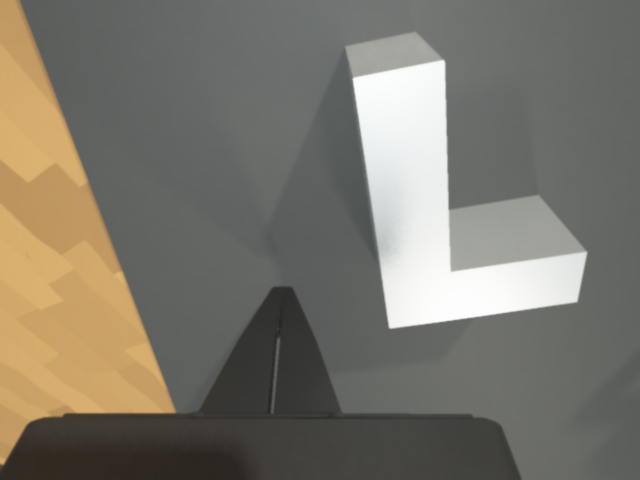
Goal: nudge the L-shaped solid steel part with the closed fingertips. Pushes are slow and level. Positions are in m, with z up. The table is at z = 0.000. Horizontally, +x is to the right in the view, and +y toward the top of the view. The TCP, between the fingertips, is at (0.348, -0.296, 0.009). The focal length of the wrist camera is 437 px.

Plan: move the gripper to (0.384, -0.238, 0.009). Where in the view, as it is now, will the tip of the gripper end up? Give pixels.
(398, 136)

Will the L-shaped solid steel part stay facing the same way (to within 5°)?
No.

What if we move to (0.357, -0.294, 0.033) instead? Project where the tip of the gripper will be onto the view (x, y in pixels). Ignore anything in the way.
(308, 334)
